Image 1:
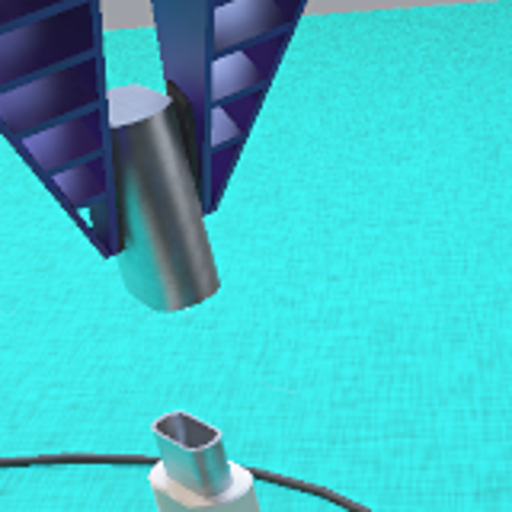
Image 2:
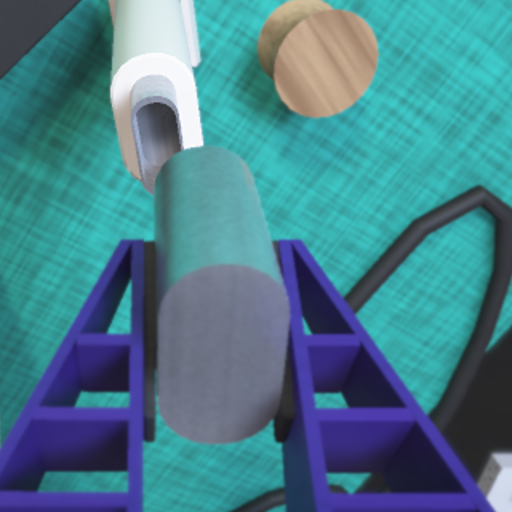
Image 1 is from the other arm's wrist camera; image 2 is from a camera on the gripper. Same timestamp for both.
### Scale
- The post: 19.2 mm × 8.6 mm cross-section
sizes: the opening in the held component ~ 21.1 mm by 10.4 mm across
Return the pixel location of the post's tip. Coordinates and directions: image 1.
(185, 430)
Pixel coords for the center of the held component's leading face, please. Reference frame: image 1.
(172, 286)
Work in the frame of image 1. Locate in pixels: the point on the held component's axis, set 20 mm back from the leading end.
(143, 186)
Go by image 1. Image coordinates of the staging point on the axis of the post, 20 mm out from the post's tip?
(160, 343)
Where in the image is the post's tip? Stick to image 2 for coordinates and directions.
(159, 148)
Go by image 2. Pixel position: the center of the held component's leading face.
(202, 225)
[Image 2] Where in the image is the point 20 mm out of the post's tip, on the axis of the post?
(162, 198)
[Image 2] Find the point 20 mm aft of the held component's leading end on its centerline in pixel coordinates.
(212, 294)
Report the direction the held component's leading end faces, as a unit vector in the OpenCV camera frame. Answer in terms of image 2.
[0.00, -0.54, 0.84]
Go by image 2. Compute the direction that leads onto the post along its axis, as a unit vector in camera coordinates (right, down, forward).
[0.00, -0.57, 0.82]
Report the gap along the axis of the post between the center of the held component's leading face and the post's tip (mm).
29.7
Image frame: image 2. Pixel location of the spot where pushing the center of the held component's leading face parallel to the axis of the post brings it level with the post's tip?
(190, 145)
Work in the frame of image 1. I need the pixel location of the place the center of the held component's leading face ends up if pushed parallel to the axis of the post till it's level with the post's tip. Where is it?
(208, 418)
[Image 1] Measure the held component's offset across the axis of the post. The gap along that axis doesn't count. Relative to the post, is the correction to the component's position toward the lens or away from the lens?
Toward the lens
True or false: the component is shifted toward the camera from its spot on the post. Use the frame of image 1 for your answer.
False
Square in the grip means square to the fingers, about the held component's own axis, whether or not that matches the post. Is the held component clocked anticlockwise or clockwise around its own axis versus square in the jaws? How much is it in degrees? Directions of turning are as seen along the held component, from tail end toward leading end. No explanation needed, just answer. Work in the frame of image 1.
0 degrees
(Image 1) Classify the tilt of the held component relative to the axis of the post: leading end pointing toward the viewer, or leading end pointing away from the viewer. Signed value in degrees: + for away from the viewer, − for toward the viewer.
-2
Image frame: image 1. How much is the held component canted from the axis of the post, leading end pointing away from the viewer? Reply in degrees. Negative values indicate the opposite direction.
-2
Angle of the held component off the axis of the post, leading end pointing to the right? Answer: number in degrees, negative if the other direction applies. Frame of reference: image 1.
1
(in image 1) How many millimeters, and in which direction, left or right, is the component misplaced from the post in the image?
5.2 mm, right
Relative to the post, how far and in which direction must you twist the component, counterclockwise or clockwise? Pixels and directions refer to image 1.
Twist it 9° counterclockwise.
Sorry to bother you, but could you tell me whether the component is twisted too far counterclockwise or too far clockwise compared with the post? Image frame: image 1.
Clockwise
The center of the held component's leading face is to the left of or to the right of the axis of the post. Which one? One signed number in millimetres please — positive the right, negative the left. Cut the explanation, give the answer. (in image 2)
5.6
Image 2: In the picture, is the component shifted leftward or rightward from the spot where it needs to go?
It's shifted rightward.
